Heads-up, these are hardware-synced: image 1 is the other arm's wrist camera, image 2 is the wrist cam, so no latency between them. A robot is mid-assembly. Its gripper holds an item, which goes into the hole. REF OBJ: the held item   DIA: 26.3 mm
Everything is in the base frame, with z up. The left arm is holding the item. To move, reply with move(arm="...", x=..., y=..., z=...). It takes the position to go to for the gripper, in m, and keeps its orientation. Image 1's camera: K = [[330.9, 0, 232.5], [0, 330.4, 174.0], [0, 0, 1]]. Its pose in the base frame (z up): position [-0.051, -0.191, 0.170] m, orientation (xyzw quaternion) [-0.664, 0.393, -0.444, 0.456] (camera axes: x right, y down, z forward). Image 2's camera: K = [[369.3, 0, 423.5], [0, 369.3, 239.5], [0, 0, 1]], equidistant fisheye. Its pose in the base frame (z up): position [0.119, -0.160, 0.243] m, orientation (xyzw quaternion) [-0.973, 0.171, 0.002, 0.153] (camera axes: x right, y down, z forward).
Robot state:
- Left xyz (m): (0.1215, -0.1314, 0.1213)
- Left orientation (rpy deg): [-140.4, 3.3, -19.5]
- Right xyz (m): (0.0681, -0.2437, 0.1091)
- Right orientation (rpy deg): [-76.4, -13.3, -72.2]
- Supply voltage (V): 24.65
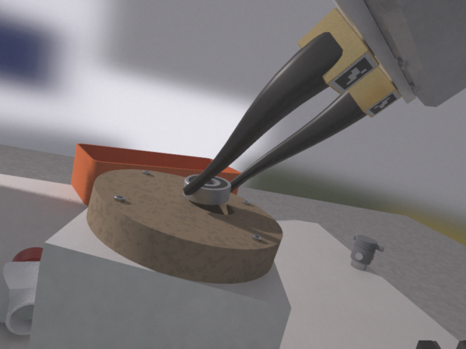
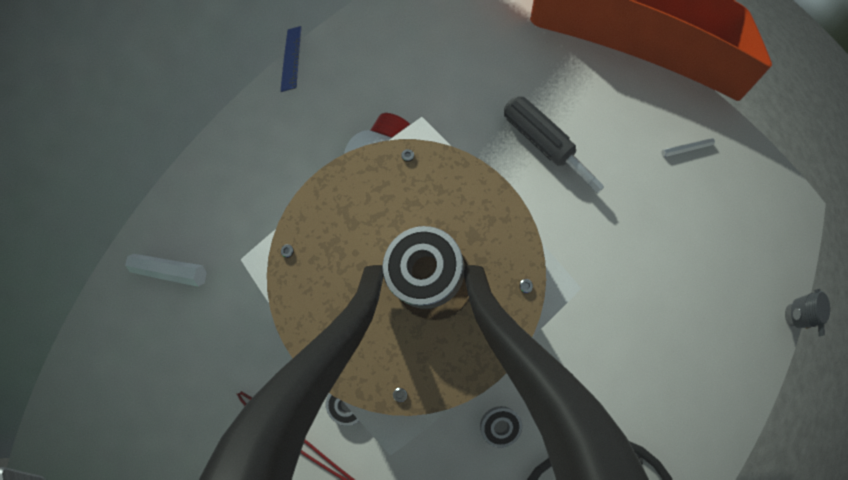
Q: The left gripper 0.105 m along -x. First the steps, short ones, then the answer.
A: Now at (0.1215, -0.1314, 0.1213)
Move by (-0.1050, 0.0000, 0.0000)
x: 0.1215 - 0.1050 = 0.0165
y: -0.1314 + 0.0000 = -0.1314
z: 0.1213 + 0.0000 = 0.1213
Answer: move(arm="left", x=0.0165, y=-0.1314, z=0.1213)
